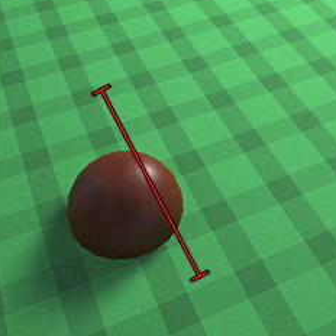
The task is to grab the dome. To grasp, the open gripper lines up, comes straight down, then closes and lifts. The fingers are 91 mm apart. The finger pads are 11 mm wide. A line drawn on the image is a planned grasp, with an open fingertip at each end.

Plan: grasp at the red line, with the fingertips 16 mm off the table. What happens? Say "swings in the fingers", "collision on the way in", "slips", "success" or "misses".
slips
